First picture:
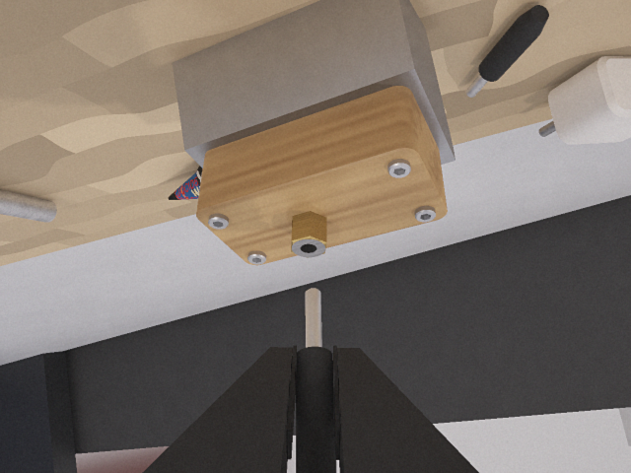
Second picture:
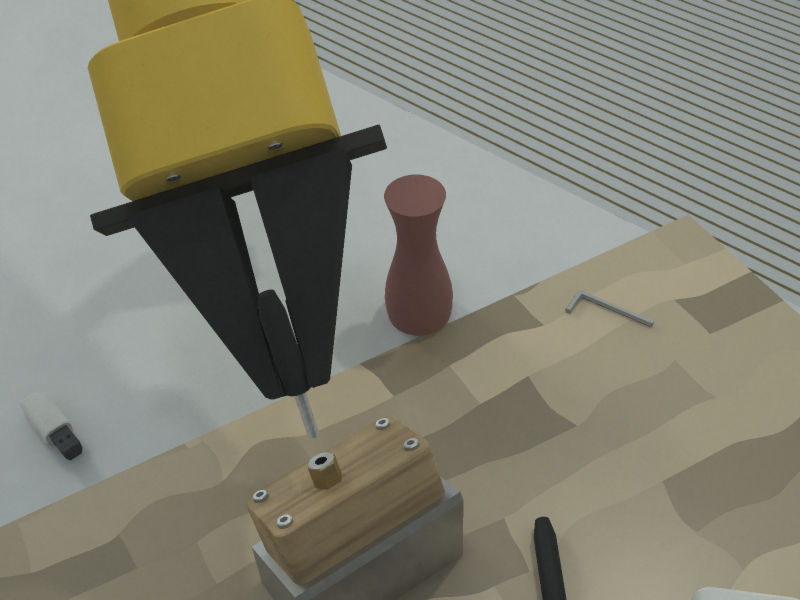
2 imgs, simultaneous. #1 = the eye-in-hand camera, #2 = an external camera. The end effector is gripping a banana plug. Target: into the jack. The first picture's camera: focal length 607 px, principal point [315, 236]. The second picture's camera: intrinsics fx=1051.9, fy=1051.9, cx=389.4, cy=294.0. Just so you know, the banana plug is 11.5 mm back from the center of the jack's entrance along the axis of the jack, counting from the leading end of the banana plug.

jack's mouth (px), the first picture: [308, 248]
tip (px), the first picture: [312, 291]
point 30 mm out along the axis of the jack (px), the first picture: [306, 355]
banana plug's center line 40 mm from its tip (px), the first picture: [315, 447]
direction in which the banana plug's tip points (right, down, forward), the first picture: [-0.02, -0.79, 0.62]
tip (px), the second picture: [314, 436]
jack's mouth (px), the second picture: [320, 460]
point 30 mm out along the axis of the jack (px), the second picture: [292, 388]
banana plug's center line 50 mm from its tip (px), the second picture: [268, 302]
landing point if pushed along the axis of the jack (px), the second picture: [324, 463]
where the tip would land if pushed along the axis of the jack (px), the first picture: [313, 253]
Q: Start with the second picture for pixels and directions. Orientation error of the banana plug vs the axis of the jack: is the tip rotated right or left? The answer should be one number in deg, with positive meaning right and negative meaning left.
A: -2.4
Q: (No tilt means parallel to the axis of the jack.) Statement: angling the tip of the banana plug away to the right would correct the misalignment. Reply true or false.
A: true
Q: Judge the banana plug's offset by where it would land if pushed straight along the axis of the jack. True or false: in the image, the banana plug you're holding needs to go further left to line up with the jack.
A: True
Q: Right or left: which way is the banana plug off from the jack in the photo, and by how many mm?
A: Right, 0.9 mm
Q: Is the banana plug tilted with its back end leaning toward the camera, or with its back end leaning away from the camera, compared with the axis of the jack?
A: away
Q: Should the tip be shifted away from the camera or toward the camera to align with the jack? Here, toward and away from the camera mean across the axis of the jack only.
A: away
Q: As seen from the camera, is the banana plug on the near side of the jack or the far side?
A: near
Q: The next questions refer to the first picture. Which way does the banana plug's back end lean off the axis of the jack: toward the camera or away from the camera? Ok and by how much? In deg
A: toward, 4.2 degrees
